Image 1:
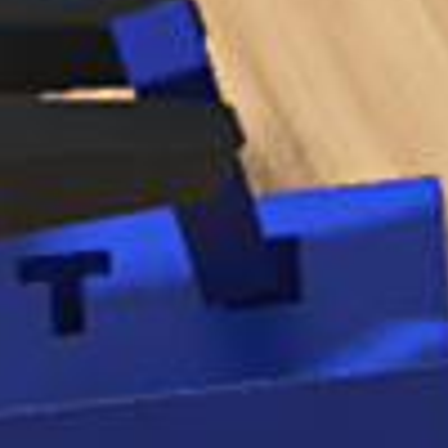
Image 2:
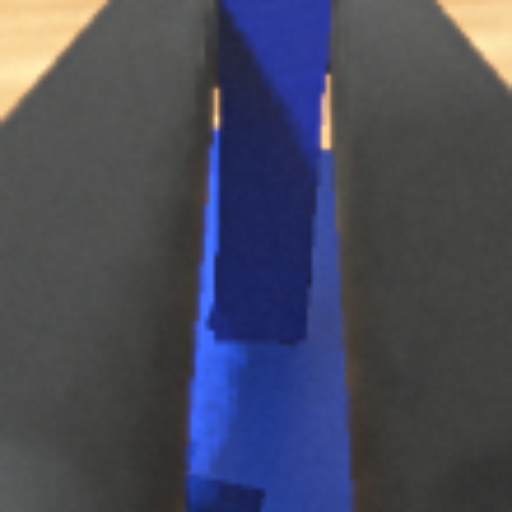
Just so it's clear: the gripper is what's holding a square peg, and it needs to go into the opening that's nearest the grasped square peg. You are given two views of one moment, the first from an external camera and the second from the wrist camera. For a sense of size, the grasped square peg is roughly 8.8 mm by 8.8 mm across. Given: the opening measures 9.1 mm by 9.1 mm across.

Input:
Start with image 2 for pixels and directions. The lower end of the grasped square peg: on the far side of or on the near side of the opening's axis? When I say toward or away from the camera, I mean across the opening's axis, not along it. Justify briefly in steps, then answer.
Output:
Image 2: tip at (260, 306), opening at (260, 299)
Image 1: tip at (232, 267), opening at (261, 272)
Let g be the gap along the axis, d the offset away from image 2's camera, and s the offset to the right in image 2
s ≈ 0.0 mm
In image 2 it looks -0.6 mm out along the axis: 0.58 g + 0.81 d = -0.6
In image 1 it looks -2.9 mm across the axis (right is positive): 1.0 d + 0.03 s = -2.9
Solving: g = 3.0 mm, d = -2.9 mm
=> Near side
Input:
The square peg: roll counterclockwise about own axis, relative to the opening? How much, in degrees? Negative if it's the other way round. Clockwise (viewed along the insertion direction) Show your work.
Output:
Across its tip, its midline runs from (219, 305) to (300, 307)
Matched to the opening, that would run from (221, 298) to (299, 314)
So it's rolled about 13° counterclockwise
=> 13
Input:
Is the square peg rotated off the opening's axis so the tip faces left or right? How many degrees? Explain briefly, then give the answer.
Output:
Tip at (260, 306)
30 mm back along its center line: (269, 100)
If it were straight, that would be at (265, 99)
The difference has a component of 4.6 px right
At about 11.61 px/mm, that's 4.6 / 11.61 = 0.4 mm
Its upper end leans asin(0.4 / 30) = 1° that way, so its tip points left
=> Left, 1°
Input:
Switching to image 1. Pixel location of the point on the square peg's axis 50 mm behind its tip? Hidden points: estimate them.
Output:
(161, 45)
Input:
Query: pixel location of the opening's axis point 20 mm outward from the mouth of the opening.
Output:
(234, 185)
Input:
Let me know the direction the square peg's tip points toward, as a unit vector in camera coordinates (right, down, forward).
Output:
[-0.03, 0.39, 0.92]
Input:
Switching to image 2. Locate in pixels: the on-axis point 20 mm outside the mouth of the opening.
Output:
(263, 170)
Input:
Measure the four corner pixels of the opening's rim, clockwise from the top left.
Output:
(227, 255), (314, 272), (294, 346), (204, 328)
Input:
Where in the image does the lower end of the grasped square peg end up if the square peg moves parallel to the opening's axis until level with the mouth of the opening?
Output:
(259, 324)
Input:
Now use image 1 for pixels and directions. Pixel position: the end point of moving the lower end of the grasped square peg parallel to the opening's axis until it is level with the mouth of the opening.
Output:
(236, 279)
